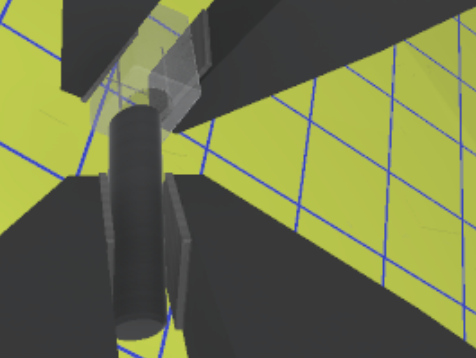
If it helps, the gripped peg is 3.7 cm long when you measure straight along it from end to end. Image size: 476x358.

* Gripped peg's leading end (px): (134, 119)
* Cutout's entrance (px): (145, 112)
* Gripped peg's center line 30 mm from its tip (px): (136, 285)
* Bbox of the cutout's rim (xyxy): [119, 89, 170, 133]
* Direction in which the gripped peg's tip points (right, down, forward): [0.05, -0.86, 0.51]
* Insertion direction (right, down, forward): [0.02, -0.75, 0.67]
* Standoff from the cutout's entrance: 6.7 mm
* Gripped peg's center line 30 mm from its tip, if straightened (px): (146, 264)
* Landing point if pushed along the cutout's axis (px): (132, 93)
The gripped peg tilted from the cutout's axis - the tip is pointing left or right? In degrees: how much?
Right, 3 degrees
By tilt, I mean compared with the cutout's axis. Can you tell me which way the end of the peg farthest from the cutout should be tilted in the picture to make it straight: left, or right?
Right
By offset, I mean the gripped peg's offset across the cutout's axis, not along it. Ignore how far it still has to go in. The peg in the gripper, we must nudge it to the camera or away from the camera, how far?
Away from the camera, 4.5 mm.
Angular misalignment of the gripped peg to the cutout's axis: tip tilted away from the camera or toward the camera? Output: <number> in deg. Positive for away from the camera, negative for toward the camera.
-11
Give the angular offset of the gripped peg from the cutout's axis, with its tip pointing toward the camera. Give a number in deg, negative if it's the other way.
+11
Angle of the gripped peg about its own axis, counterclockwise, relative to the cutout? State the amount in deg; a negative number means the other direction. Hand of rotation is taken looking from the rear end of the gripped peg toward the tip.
-2
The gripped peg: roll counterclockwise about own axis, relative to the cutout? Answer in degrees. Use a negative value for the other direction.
-2
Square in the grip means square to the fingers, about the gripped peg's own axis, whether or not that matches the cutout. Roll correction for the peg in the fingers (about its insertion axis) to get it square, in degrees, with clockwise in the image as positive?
-28°
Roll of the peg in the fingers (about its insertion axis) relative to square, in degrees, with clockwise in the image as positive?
28°
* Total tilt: 11 degrees
